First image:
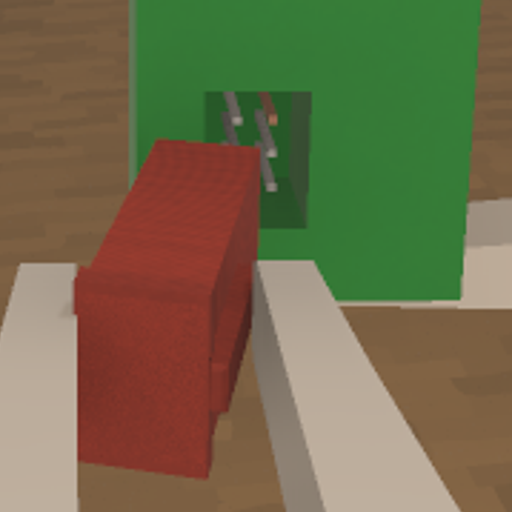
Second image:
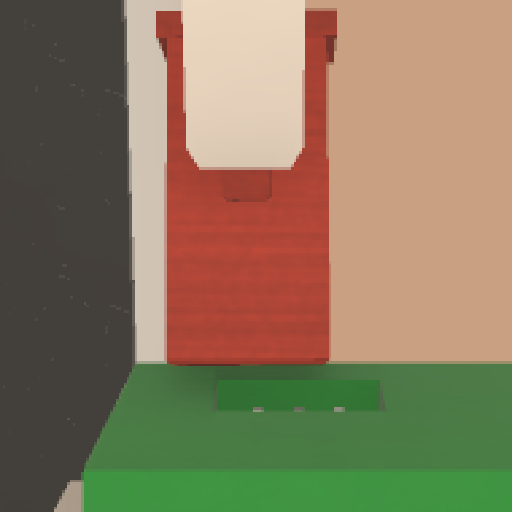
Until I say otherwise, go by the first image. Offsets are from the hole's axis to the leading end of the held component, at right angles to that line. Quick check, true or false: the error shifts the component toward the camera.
False
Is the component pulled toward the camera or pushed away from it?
pushed
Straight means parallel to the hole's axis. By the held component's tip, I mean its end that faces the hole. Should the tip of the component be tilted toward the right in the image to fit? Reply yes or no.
no
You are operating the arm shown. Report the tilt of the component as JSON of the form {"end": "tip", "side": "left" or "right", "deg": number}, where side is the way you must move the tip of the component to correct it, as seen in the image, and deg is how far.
{"end": "tip", "side": "left", "deg": 14}
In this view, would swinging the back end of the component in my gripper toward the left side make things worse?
Yes
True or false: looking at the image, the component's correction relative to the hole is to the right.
True
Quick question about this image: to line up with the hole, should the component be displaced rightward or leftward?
It should be displaced rightward.
